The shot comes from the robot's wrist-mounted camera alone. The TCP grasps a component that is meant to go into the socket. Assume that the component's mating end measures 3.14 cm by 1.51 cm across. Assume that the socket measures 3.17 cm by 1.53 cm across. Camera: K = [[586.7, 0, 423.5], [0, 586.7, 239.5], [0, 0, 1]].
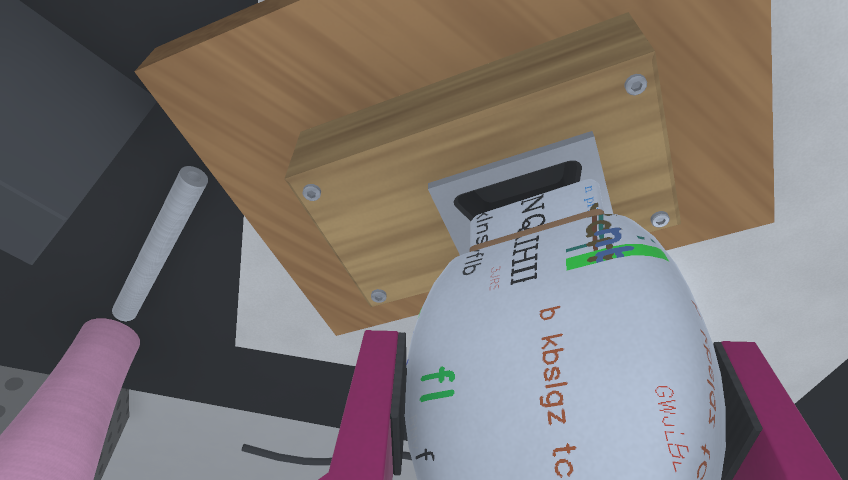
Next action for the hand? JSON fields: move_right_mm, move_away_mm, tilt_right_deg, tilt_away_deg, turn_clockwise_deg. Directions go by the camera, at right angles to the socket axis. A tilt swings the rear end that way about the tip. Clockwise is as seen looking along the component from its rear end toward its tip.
{"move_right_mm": -4.0, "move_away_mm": 5.3, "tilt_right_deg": 6, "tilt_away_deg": -10, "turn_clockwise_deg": 9}
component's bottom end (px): (541, 215)
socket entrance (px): (522, 203)
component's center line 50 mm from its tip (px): (555, 421)
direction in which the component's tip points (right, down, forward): [0.07, -0.79, 0.61]
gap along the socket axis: 13 mm
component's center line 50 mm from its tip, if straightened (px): (580, 395)
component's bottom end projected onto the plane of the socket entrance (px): (534, 184)
